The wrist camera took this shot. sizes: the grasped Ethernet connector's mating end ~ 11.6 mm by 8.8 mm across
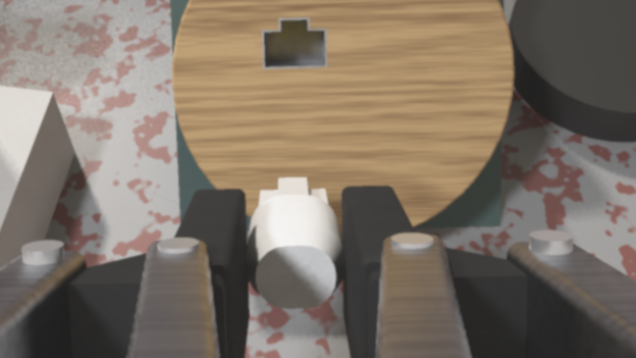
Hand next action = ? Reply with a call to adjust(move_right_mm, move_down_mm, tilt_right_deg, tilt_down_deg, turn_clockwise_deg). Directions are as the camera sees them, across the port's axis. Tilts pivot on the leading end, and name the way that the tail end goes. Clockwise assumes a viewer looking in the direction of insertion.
adjust(0.2, -27.2, 0, 0, 0)
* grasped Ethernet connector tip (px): (293, 207)
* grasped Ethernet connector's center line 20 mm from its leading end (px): (294, 237)
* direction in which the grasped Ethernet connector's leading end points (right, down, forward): [0.02, -0.17, 0.99]
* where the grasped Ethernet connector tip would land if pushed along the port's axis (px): (292, 185)
